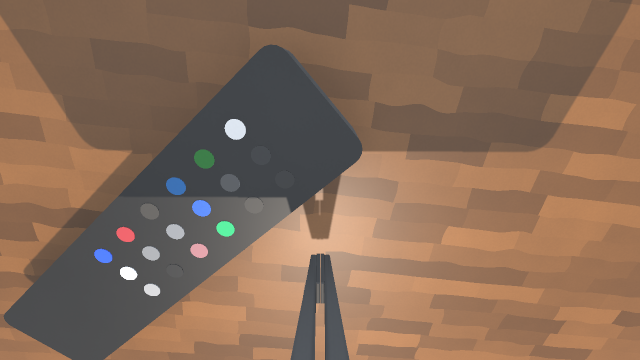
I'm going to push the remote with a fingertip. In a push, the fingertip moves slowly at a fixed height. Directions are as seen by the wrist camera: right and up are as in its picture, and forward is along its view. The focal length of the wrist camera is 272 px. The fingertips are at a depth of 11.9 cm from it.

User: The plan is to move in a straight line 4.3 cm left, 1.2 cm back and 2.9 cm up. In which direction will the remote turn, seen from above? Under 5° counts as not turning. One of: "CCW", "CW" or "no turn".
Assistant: CCW

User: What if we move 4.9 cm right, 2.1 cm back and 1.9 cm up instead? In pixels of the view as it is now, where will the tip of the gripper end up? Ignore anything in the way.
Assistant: [456, 229]
